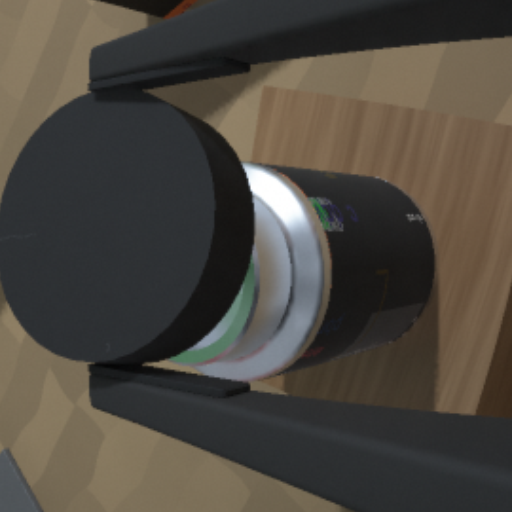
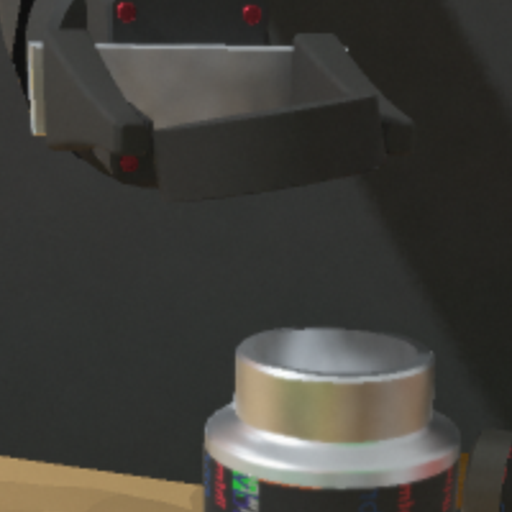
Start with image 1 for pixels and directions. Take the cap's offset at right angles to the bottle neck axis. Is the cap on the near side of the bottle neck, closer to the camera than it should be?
Yes

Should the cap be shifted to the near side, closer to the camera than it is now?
No

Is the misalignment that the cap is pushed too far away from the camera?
No

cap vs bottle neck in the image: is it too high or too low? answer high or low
high

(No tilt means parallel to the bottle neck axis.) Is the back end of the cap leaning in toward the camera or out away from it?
toward

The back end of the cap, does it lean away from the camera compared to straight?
No

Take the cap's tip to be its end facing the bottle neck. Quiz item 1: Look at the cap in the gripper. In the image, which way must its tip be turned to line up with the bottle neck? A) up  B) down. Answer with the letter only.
A

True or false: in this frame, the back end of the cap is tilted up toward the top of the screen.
True
